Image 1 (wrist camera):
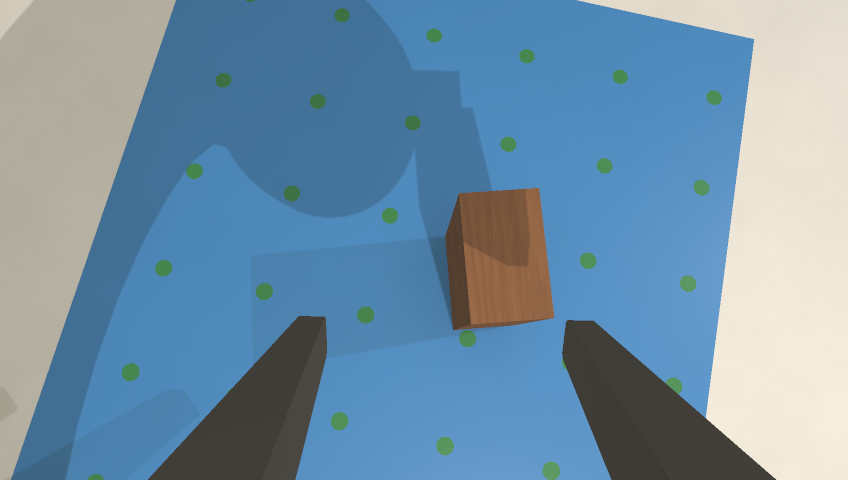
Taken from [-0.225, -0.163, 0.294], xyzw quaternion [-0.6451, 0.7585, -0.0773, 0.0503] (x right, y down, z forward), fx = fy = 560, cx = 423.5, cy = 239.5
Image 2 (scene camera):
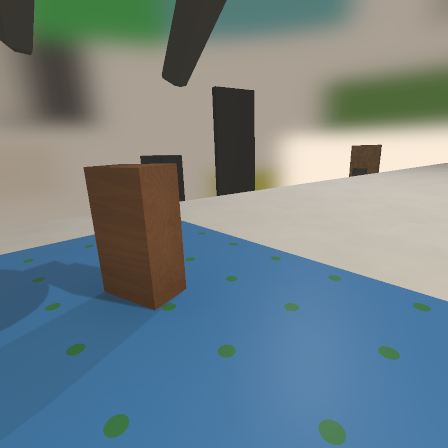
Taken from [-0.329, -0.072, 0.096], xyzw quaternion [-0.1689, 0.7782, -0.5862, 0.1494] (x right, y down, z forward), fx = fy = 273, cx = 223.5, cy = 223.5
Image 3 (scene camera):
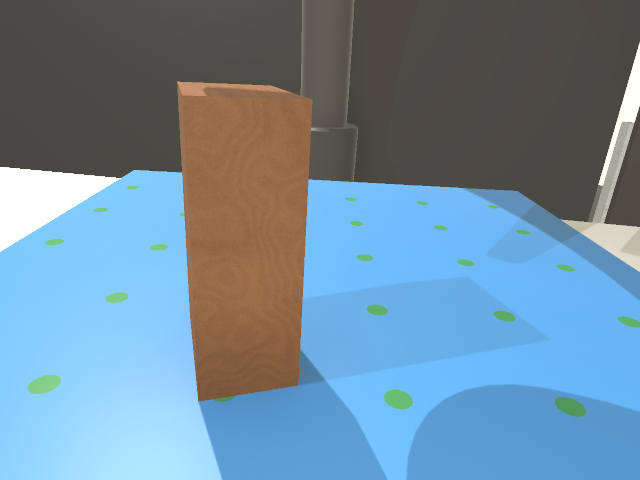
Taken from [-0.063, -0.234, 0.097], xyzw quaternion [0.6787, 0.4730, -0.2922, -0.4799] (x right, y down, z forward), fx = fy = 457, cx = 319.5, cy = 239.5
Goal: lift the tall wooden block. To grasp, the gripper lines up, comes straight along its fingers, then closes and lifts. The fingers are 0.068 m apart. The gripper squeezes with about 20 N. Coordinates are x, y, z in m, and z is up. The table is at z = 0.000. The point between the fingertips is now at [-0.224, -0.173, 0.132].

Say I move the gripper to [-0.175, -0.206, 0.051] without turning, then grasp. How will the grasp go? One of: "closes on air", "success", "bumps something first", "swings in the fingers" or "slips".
success

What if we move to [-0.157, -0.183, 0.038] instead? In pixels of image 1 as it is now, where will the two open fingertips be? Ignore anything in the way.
[356, 190] and [500, 193]

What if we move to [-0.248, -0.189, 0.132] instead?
[395, 409] and [637, 412]
